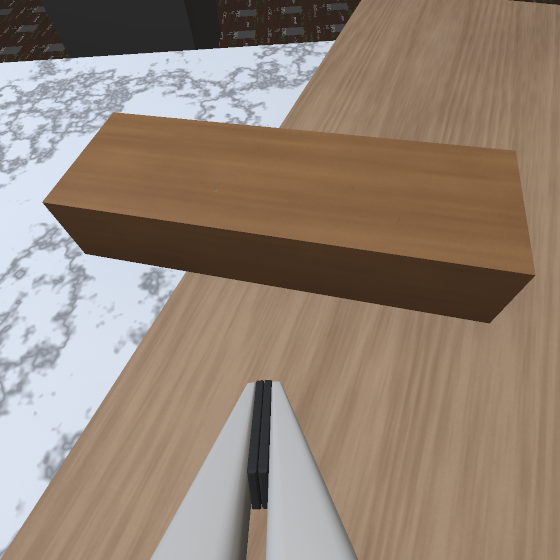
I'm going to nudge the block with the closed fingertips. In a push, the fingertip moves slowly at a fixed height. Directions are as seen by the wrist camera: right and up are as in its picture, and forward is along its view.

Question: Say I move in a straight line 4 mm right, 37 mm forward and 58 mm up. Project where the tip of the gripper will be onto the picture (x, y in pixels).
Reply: [279, 228]

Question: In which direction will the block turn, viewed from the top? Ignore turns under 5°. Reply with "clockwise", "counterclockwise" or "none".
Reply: none
